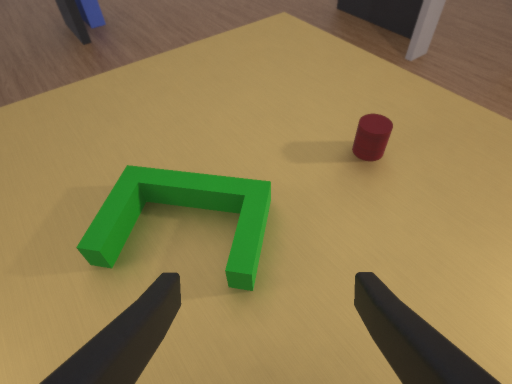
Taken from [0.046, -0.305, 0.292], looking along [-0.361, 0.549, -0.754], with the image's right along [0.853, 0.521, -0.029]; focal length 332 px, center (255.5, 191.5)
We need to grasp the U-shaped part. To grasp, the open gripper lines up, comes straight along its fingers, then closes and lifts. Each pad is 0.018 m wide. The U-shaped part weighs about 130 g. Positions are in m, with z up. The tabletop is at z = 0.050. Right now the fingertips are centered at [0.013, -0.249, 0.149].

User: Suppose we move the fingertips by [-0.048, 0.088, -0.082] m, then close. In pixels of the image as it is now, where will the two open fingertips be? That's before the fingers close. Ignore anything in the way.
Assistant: [223, 219] and [317, 218]

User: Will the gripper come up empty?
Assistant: No
